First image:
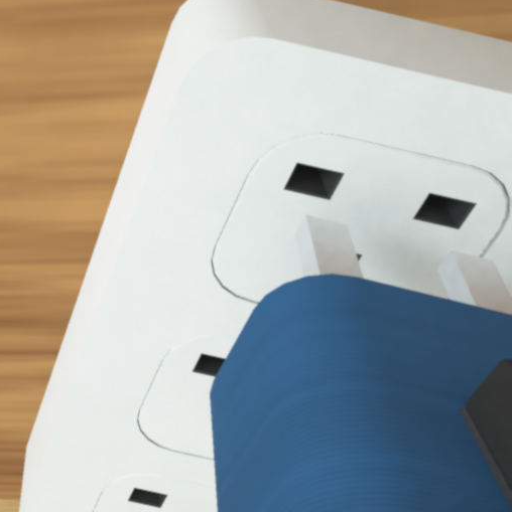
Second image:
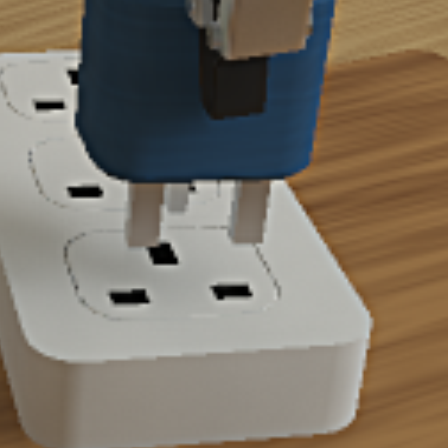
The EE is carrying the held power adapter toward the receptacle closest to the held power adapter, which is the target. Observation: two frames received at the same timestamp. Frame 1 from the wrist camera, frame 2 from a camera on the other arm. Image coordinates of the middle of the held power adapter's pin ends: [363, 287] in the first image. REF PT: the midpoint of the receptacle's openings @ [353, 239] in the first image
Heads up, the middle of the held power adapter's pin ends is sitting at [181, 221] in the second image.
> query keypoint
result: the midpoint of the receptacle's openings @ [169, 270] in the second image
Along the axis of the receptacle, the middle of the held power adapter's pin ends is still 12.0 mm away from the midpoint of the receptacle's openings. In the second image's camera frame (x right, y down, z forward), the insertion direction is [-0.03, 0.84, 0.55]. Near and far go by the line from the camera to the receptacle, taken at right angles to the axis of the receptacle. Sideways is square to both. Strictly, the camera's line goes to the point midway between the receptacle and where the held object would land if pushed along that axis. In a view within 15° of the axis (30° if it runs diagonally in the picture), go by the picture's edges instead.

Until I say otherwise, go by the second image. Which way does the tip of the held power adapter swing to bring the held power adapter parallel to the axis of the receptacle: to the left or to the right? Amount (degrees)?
Right, 1°

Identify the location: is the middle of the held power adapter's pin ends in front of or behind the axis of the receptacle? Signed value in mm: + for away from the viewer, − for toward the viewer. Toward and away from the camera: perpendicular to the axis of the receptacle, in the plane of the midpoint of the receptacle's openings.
1

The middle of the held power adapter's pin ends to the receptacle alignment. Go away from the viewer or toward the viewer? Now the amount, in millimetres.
Toward, 1 mm

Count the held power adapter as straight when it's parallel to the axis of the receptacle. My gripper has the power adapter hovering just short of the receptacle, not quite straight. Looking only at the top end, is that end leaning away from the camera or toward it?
Away from the camera.

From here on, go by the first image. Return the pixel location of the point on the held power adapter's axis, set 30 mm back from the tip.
[414, 460]

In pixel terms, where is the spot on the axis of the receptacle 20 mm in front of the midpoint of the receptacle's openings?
[387, 327]

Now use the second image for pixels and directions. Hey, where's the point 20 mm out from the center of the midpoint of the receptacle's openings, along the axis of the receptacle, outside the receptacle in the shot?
[177, 188]

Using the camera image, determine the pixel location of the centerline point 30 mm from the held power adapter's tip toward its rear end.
[196, 89]

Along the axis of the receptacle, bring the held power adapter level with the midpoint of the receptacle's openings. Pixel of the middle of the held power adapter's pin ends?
[176, 270]

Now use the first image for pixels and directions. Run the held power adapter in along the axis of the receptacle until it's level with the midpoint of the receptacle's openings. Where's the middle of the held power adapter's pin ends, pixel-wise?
[344, 238]
